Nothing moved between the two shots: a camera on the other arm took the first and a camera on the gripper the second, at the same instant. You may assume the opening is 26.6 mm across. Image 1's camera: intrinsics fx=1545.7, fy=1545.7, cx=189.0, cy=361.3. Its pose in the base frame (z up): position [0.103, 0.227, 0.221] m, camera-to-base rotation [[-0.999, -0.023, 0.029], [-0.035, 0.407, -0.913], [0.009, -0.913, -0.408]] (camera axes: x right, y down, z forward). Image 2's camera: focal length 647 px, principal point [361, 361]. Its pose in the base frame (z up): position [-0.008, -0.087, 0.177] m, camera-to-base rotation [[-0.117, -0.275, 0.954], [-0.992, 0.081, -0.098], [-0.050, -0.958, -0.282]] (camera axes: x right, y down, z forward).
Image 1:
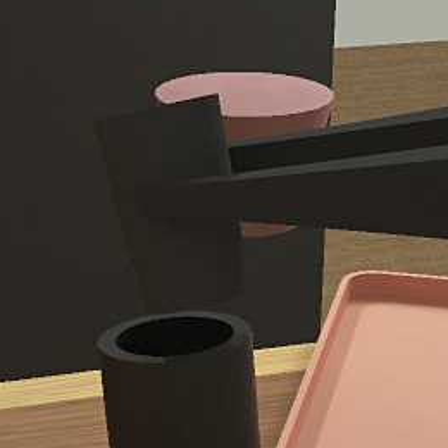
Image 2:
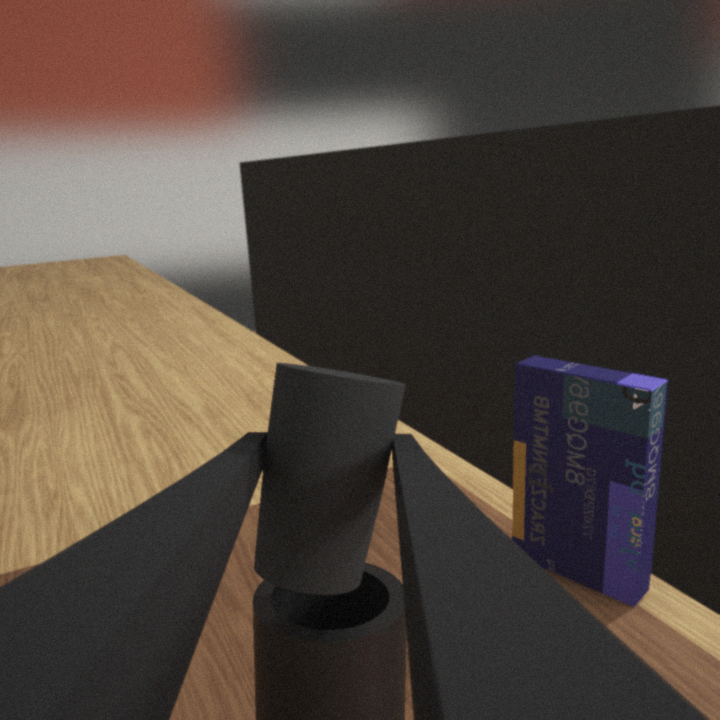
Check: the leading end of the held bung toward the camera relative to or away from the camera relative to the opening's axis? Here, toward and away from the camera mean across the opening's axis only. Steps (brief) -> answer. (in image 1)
Image 1: tip at [198, 301], opening at [174, 335]
Image 2: tip at [307, 572], opening at [330, 595]
Let g be the gap along the axis, d the offset away from image 1's camera, and s the offset to the right in image 1
s ≈ 5.9 mm
In image 1 it looks 6.9 mm out along the axis: 0.95 g + 0.32 d = 6.9
In image 2 it looks -4.8 mm across the axis (right is positive): 0.99 d + 0.14 s = -4.8
Solving: g = 9.2 mm, d = -5.7 mm
So: Toward

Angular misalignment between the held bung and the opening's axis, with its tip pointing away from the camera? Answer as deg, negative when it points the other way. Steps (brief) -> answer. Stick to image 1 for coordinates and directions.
If it were straight, the held bung would be seen about 72° from end-on
It's seen about 83° from end-on
Its rear end leans 83 - 72 = 11° away from the camera, so its tip points toward the camera
So: -11

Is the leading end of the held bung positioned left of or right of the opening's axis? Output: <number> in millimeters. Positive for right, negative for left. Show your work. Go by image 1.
Tip at [198, 301], opening at [174, 335]
Gap along the axis ≈ 9.2 mm
Pushed straight in, it lands at [201, 341]
Its miss has a component of 26.6 px right
Scale that way ≈ 4.52 px/mm
Offset = 26.6 / 4.52 = 5.9 mm
So: 5.9

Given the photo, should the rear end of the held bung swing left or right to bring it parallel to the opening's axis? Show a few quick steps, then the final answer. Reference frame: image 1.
Tip at [198, 301]
30 mm back along its center line: [168, 166]
If it were straight, that would be at [186, 166]
The difference has a component of 17.8 px left
At about 4.7 px/mm, that's 17.8 / 4.7 = 3.8 mm
Its rear end leans asin(3.8 / 30) = 7° that way, so its tip points right
So: Right

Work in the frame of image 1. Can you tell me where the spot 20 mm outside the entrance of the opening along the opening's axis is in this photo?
[166, 249]

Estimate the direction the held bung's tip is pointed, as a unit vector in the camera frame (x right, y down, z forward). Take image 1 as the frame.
[0.22, 0.96, 0.15]

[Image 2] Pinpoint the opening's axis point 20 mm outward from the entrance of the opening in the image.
[330, 511]

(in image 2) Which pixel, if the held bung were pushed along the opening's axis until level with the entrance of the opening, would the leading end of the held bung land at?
[307, 612]

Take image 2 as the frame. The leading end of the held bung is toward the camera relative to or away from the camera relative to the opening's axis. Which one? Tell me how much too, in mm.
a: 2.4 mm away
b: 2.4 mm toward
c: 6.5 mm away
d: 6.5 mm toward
d
